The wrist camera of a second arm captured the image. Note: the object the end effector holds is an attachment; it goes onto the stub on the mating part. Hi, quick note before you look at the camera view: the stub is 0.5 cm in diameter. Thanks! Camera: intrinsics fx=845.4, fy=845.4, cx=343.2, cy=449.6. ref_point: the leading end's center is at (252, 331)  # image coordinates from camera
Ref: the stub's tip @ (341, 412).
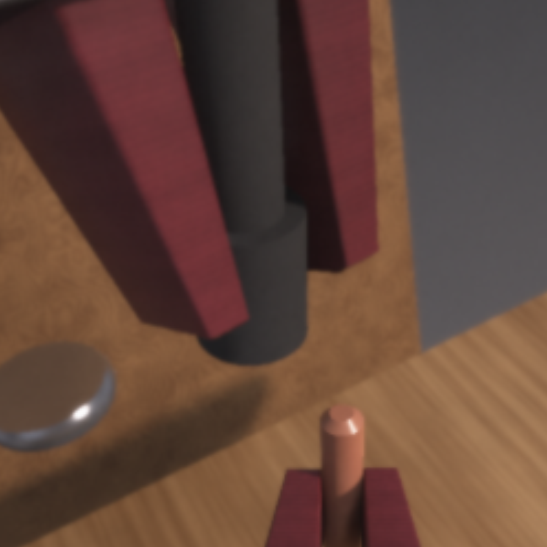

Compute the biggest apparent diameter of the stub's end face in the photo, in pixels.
25
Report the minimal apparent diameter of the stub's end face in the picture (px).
17
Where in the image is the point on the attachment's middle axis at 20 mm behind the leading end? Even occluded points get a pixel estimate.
(237, 143)
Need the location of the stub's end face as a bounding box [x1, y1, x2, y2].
[329, 404, 353, 421]
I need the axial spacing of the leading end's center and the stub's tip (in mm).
12.4
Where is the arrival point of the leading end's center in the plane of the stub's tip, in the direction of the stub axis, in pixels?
(261, 420)
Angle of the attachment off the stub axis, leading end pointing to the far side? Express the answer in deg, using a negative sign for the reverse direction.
+1
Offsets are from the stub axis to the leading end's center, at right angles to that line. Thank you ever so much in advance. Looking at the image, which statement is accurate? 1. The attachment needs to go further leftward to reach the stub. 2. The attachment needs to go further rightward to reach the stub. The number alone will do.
2
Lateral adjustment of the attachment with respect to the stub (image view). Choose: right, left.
Right
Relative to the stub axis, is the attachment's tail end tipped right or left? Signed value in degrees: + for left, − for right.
-1
